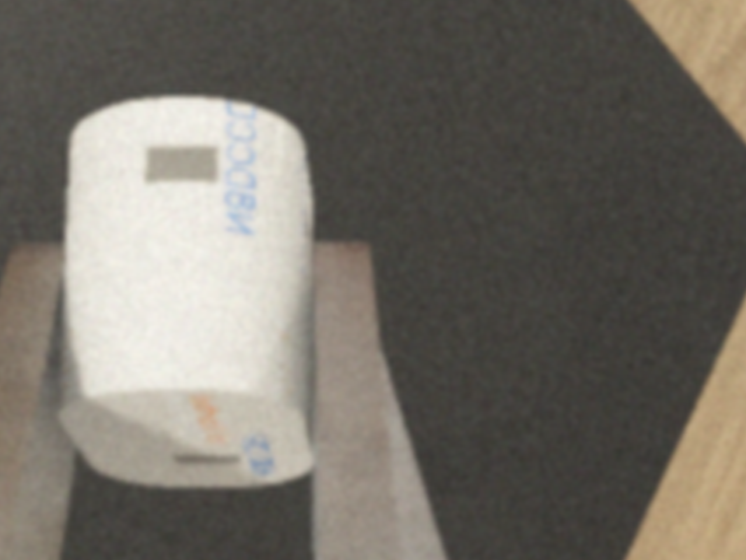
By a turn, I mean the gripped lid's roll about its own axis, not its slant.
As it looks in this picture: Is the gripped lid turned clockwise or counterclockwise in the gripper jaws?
Counterclockwise

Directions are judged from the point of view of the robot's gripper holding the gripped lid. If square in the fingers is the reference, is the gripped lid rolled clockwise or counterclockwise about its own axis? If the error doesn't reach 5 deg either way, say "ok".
ok

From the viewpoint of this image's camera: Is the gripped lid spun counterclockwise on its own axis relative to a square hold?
Yes

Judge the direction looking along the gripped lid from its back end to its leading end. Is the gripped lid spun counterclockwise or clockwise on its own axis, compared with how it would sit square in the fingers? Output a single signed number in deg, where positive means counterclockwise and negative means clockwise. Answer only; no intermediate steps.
4
